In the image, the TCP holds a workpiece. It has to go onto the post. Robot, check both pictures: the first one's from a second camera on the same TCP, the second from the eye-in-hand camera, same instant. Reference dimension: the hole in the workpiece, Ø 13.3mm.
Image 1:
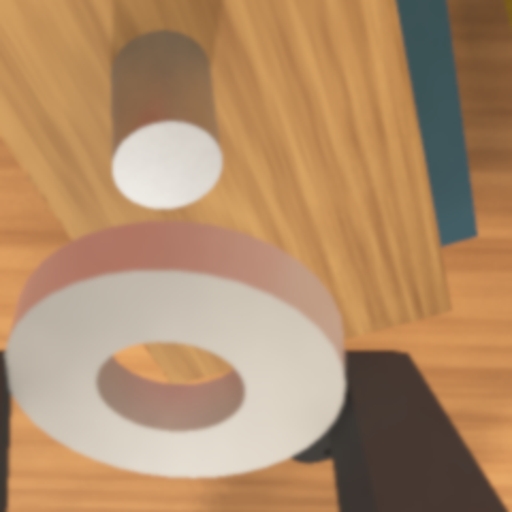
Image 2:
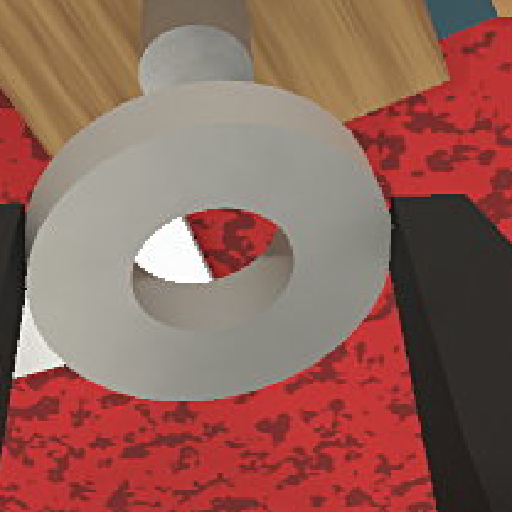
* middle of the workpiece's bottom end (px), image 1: [175, 341]
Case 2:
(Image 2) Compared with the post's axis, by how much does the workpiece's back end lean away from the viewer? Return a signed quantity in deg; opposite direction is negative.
1.1
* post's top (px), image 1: [167, 167]
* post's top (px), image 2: [195, 73]
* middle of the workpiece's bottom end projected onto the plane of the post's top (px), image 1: [163, 170]
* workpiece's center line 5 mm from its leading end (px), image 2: [212, 266]
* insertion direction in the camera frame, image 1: [-0.01, -0.84, 0.54]
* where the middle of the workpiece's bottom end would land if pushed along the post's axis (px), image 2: [199, 69]
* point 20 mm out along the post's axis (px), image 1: [178, 312]
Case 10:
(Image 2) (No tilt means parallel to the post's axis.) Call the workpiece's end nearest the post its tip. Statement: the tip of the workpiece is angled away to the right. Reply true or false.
false
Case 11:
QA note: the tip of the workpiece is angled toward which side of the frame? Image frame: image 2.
Left
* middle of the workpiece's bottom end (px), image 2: [202, 224]
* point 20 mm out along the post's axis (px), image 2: [197, 204]
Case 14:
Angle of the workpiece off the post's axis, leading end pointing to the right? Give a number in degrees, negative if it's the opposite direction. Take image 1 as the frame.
8.1
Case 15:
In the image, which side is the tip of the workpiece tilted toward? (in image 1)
Right
